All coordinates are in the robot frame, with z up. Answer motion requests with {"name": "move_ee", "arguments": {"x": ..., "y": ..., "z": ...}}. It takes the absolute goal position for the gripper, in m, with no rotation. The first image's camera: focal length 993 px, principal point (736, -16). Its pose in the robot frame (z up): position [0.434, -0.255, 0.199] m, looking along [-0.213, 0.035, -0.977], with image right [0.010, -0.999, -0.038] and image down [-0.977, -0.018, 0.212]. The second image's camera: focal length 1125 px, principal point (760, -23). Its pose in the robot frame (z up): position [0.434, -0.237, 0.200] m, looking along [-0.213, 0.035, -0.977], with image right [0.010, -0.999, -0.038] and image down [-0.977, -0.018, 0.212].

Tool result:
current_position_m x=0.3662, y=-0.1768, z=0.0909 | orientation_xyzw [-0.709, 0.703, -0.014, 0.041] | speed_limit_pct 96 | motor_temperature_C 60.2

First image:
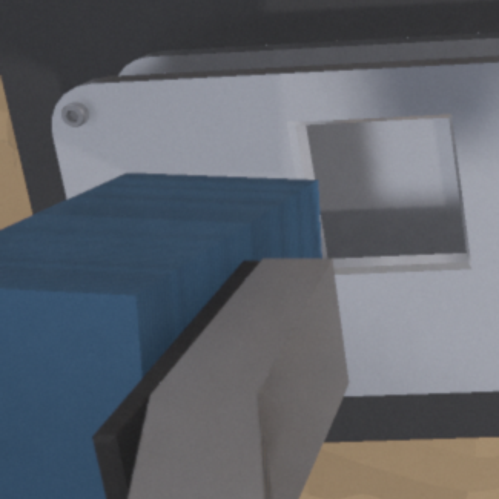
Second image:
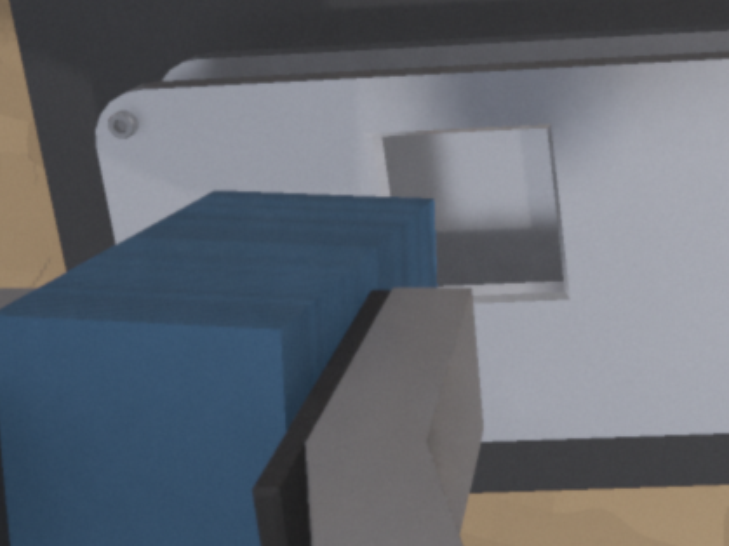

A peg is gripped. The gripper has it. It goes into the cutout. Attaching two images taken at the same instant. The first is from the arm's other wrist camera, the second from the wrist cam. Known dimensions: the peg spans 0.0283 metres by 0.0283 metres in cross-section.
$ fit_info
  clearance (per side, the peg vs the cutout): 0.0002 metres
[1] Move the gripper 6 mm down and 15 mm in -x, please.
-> {"name": "move_ee", "arguments": {"x": 0.3512, "y": -0.1768, "z": 0.0849}}
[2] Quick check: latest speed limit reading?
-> 96%
